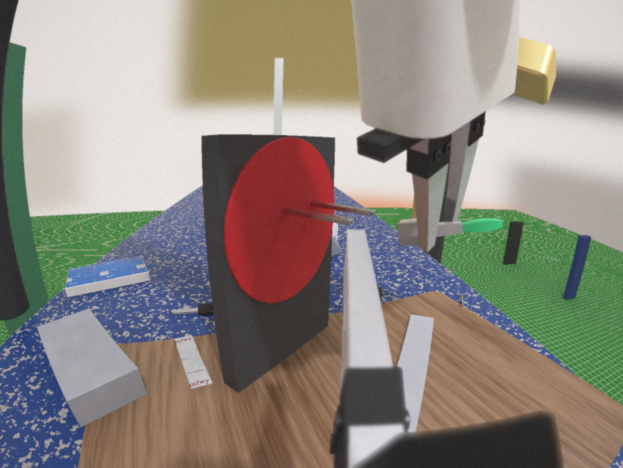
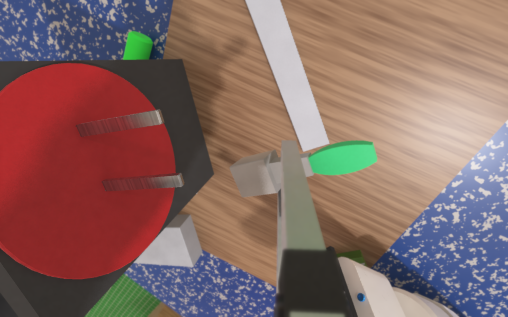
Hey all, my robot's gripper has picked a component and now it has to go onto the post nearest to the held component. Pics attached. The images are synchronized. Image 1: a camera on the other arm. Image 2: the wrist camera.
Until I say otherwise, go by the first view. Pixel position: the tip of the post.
(351, 222)
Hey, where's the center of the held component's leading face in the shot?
(400, 232)
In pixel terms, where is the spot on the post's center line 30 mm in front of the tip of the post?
(402, 231)
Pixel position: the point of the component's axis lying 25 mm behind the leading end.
(448, 228)
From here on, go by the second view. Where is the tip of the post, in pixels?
(182, 179)
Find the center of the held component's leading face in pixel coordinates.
(242, 177)
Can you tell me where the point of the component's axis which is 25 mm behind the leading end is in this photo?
(294, 167)
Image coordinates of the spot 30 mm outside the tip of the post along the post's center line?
(242, 175)
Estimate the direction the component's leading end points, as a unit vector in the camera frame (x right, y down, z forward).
[-0.81, 0.19, 0.56]
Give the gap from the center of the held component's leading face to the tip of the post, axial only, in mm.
29.4
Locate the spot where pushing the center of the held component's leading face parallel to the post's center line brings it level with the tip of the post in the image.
(183, 181)
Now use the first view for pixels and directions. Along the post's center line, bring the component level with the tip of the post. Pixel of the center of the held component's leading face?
(350, 223)
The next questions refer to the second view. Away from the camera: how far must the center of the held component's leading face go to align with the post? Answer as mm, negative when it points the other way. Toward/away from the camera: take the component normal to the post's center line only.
-1.0
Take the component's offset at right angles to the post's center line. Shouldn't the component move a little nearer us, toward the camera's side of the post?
Yes
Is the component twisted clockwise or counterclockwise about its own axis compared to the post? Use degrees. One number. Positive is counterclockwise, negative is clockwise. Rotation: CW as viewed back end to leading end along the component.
-2
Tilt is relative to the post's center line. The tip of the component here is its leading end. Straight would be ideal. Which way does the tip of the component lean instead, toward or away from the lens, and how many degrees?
Away from the lens, 17°
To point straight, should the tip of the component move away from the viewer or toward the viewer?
toward
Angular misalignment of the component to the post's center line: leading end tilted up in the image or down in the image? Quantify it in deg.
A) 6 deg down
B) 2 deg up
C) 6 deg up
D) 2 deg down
A
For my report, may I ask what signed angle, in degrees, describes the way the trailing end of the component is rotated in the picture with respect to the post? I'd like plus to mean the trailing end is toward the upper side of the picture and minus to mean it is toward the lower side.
+6°
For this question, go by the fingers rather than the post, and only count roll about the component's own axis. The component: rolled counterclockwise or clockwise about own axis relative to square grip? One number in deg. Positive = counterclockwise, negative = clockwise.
-21
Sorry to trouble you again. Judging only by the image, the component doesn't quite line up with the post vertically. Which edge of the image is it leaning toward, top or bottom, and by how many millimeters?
Bottom, 0.7 mm
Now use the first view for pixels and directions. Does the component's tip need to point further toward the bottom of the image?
No
